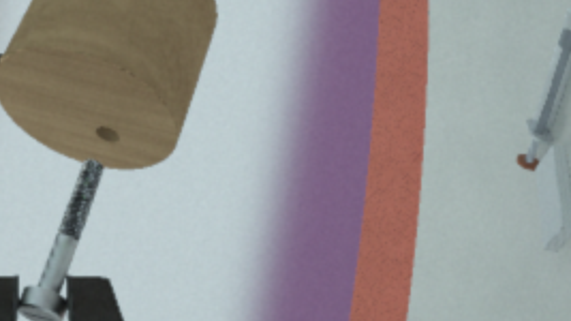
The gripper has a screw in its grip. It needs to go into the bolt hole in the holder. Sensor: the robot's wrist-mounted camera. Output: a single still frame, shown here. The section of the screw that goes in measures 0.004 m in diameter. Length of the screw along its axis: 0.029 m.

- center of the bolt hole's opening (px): [107, 134]
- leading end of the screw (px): [93, 165]
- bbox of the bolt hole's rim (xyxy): [95, 126, 119, 142]
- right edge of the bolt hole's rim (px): [119, 139]
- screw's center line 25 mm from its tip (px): [47, 292]
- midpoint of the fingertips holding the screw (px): [42, 285]
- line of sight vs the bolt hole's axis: 59.3°
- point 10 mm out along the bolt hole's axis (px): [89, 179]
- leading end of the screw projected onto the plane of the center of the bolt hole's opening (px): [109, 127]
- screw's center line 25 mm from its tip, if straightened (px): [41, 292]

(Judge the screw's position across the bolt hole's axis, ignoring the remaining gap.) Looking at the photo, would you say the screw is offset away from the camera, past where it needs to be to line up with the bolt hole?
No

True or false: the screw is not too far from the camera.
True
